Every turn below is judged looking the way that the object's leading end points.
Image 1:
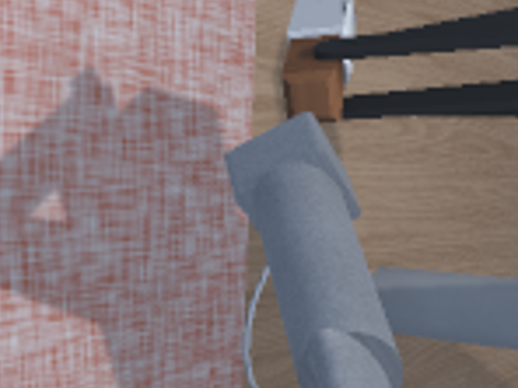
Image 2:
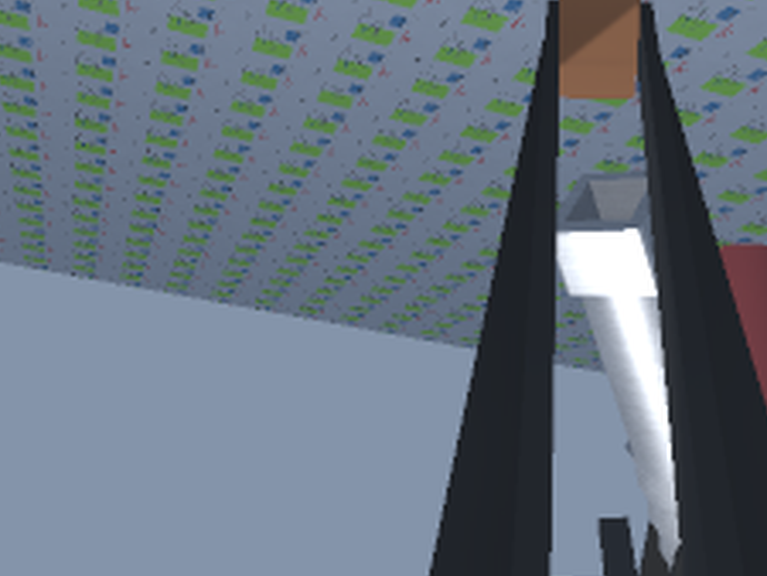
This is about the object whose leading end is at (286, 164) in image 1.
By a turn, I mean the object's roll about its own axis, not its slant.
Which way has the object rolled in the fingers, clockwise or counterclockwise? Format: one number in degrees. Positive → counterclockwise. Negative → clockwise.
24
